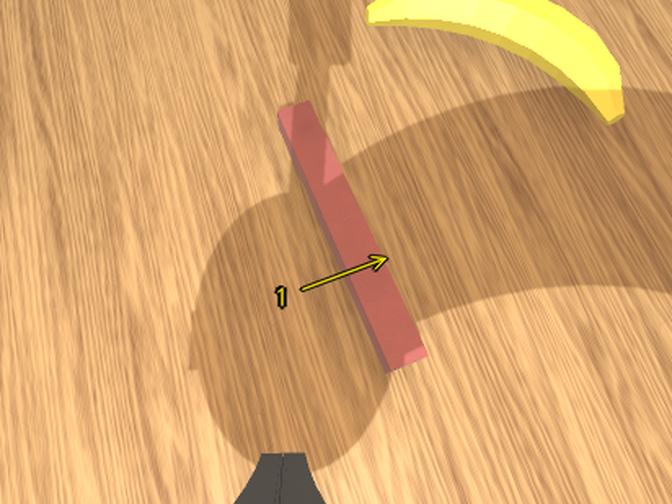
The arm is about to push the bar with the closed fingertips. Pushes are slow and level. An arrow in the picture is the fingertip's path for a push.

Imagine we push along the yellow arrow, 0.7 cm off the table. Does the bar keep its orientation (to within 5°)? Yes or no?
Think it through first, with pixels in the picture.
The push goes from (302, 289) to (385, 258).
In the picture, it goes mostly right.
The center of mass is at (345, 229).
The push's line passes below the center of mass.
Pushing right, below the center of mass, turns it counterclockwise.
Answer: No
